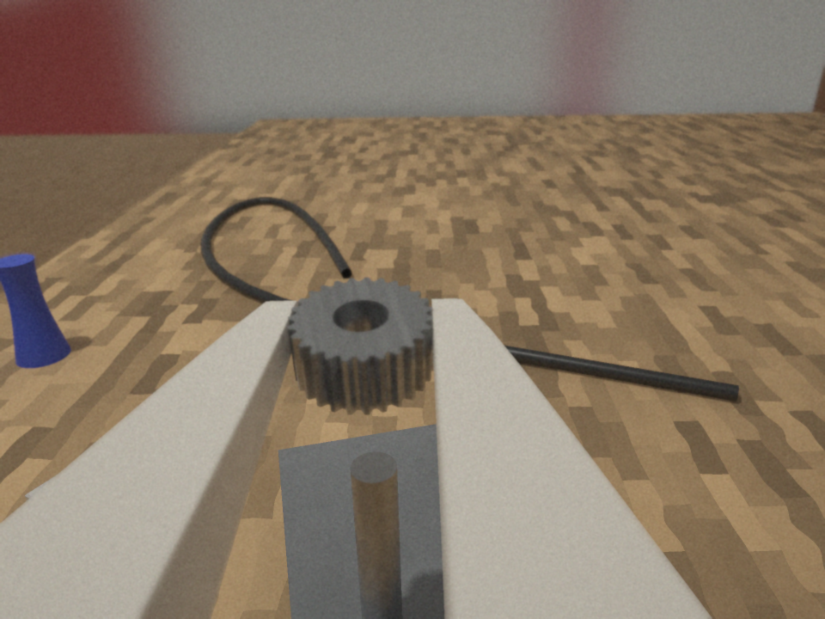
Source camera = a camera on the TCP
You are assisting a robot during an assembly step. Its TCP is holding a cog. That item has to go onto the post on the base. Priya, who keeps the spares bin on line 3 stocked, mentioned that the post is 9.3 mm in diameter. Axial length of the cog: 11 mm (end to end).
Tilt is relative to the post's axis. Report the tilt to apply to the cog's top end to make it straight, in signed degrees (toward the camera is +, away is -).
-8°
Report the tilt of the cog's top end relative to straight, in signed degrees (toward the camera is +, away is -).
+8°
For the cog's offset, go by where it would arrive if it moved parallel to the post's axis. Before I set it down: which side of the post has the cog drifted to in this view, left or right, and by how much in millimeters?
Left, 1 millimeter
